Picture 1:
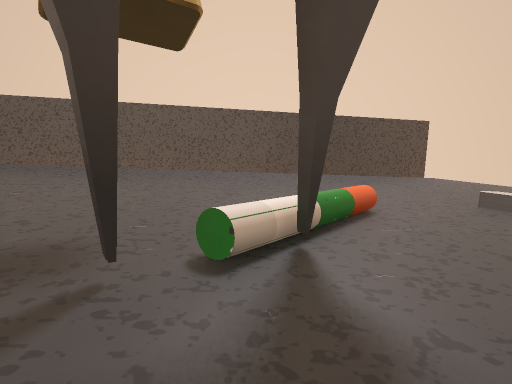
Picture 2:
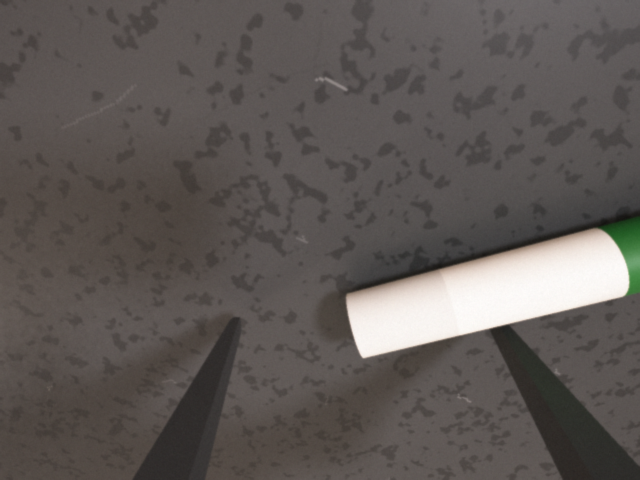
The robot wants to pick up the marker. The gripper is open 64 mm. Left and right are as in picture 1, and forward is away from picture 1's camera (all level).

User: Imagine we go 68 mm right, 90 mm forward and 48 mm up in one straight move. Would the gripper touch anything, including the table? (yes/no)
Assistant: no
